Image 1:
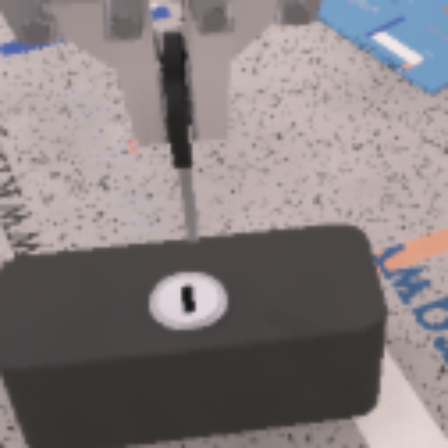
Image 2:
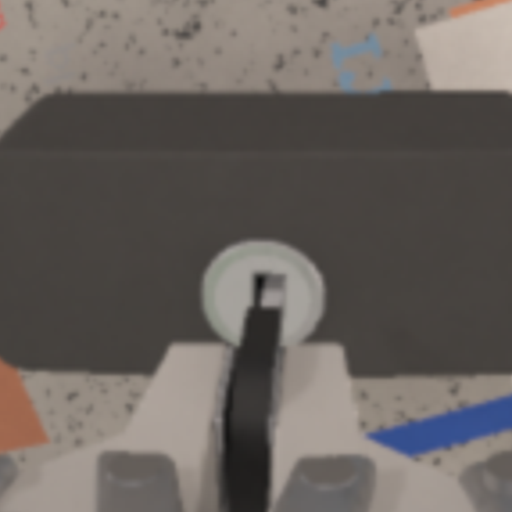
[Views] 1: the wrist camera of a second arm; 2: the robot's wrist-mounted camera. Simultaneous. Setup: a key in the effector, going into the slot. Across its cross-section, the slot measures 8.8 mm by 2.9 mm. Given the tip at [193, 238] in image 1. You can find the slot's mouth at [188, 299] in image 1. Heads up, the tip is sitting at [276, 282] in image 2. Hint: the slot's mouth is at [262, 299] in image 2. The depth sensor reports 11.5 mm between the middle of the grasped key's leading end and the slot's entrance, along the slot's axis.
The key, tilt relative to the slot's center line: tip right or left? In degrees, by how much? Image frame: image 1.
0°
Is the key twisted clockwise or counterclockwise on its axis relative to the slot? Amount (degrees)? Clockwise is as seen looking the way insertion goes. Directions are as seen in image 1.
Clockwise, 3°
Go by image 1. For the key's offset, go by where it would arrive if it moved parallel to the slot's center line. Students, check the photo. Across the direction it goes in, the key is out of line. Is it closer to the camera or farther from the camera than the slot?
Farther
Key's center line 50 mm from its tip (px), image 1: [171, 51]
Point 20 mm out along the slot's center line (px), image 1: [180, 237]
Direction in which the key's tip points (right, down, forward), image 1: [-0.03, 0.63, 0.78]
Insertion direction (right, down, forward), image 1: [-0.03, 0.63, 0.78]
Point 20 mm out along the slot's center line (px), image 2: [252, 363]
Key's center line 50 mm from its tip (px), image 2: [247, 492]
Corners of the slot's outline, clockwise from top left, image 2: [251, 272], [271, 272], [273, 326], [253, 325]
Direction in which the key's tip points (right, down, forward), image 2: [0.00, -0.21, 0.98]
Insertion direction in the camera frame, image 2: [0.00, -0.21, 0.98]
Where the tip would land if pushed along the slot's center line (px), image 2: [280, 249]
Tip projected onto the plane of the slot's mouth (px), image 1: [197, 273]
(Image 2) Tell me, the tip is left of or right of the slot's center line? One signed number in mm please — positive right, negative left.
1.7
